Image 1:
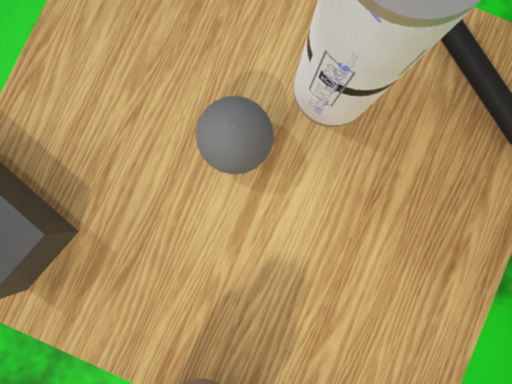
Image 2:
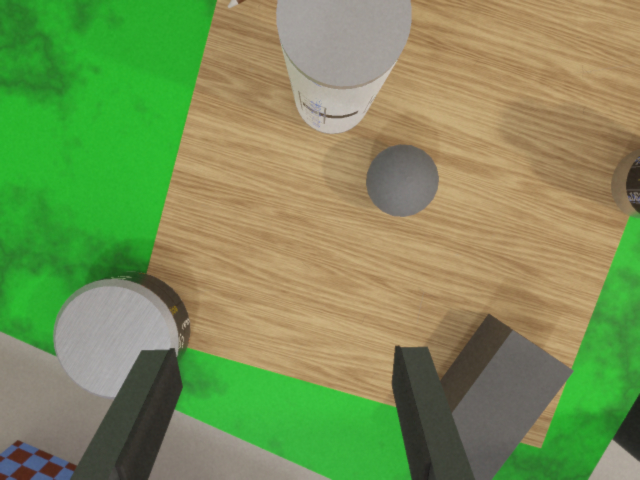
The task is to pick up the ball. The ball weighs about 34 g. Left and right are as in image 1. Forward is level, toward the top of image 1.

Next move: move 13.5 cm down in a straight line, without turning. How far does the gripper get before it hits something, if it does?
All the way
